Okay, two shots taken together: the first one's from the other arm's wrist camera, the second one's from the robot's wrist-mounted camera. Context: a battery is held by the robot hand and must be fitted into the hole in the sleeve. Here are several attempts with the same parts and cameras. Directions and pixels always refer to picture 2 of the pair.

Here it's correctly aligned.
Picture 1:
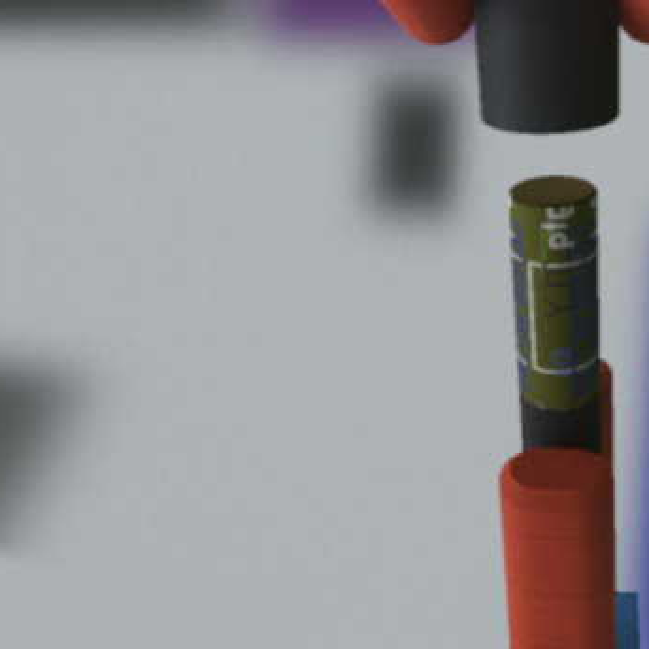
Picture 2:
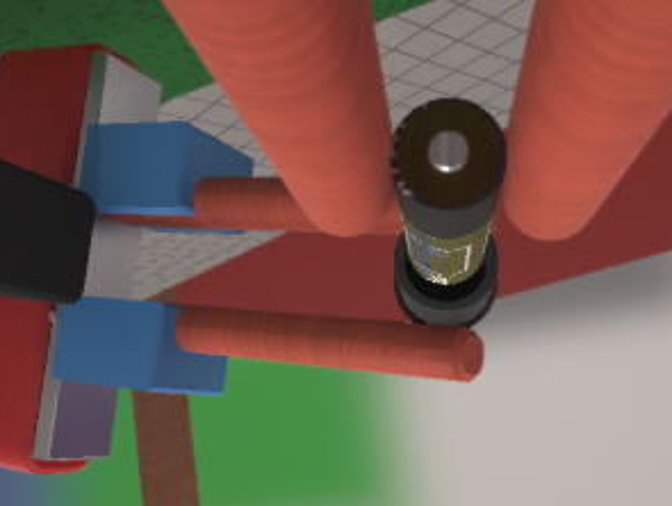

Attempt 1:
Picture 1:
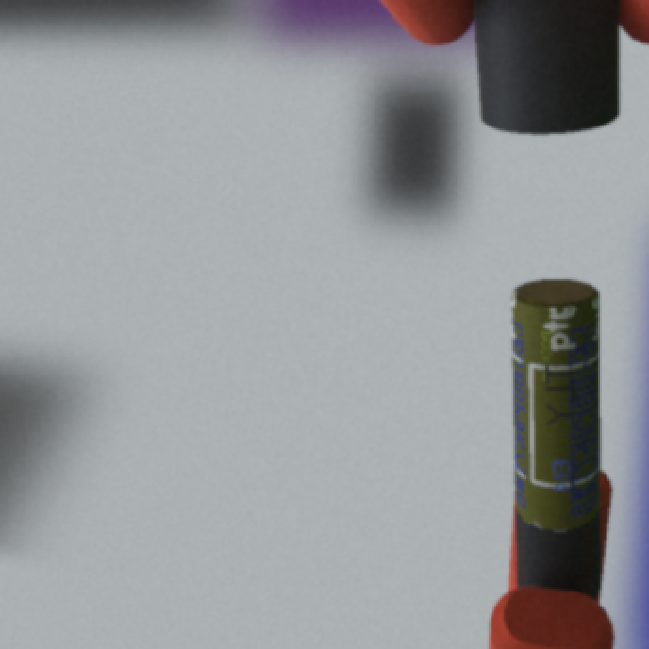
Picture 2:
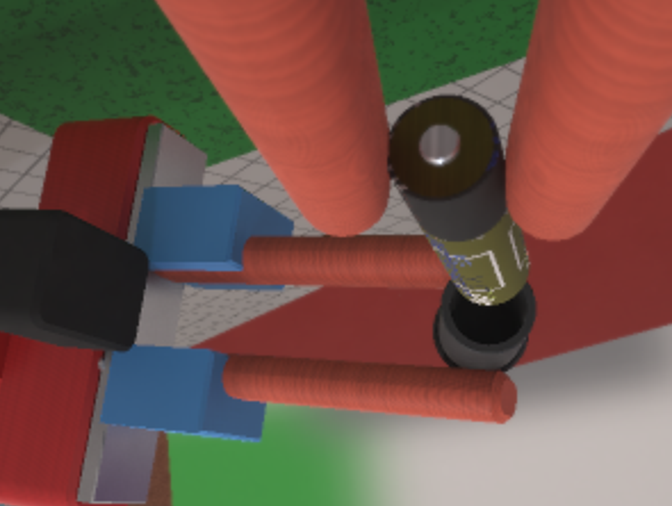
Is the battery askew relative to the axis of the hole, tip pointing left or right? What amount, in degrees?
12° right
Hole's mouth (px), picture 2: [488, 307]
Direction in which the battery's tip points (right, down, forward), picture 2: [0.20, 0.20, 0.96]
